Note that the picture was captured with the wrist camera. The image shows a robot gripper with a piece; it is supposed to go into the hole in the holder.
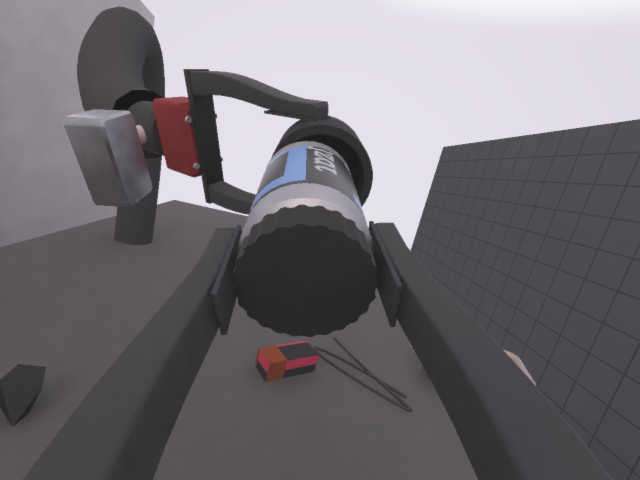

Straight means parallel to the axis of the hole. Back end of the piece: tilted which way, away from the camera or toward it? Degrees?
Away from the camera, 3°
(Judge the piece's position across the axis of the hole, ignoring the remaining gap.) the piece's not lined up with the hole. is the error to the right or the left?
to the left
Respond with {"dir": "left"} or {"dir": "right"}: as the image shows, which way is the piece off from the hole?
{"dir": "left"}
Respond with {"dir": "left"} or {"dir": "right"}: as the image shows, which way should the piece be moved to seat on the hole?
{"dir": "right"}
